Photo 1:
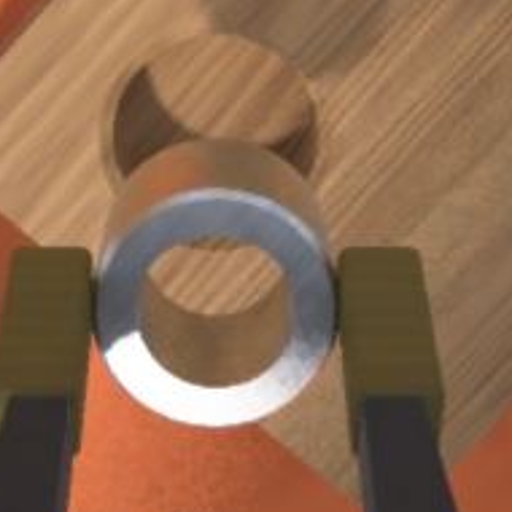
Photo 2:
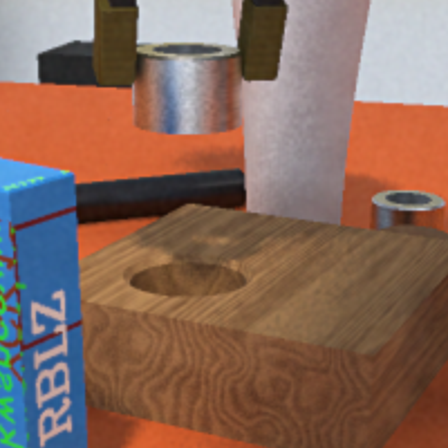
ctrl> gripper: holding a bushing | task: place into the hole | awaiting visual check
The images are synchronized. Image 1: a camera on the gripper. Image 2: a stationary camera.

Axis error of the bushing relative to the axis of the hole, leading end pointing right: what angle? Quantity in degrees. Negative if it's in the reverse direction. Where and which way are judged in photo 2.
0.0
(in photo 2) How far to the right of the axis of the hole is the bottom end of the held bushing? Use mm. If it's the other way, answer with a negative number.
0
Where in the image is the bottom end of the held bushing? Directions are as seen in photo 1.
[215, 246]
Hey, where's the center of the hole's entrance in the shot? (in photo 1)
[215, 139]
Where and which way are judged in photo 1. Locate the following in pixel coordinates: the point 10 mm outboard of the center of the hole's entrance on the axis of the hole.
[215, 160]
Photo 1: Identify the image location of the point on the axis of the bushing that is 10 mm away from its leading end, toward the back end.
[215, 279]
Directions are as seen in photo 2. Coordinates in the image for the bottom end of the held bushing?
[187, 123]
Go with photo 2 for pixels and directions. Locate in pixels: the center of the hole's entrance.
[188, 274]
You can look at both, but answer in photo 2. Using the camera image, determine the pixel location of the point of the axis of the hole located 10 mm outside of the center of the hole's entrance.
[188, 240]
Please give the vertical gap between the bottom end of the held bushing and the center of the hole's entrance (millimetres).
42
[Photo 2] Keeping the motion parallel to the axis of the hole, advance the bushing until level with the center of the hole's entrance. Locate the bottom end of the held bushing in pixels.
[188, 274]
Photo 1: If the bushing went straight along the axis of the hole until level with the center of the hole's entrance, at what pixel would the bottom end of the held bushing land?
[215, 139]
